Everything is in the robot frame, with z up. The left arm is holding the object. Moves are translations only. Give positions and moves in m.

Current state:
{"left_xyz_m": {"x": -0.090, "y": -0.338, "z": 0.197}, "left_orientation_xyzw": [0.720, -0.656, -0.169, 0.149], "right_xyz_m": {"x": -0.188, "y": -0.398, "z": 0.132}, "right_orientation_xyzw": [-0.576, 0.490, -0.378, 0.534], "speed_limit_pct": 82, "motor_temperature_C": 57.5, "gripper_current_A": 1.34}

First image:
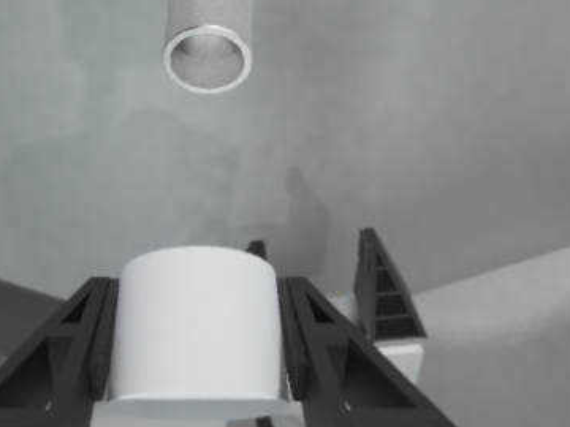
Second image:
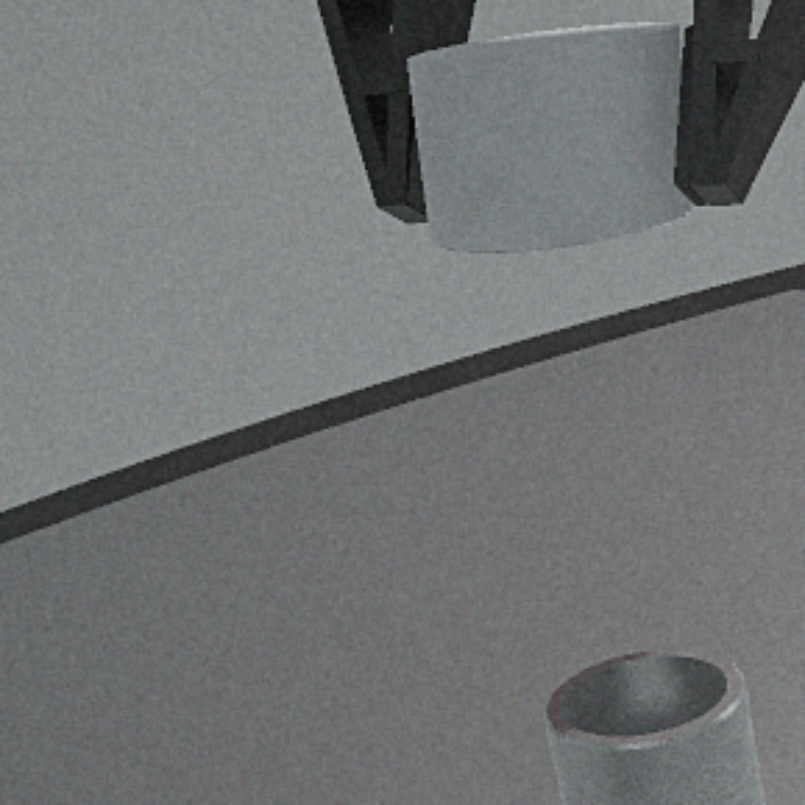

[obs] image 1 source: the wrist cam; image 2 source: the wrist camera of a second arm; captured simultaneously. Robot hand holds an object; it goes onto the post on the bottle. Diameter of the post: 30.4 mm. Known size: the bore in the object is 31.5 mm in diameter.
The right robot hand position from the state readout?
{"x": -0.188, "y": -0.398, "z": 0.132}
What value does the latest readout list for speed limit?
82%
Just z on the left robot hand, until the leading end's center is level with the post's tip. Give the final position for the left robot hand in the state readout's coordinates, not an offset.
{"x": -0.090, "y": -0.338, "z": 0.127}
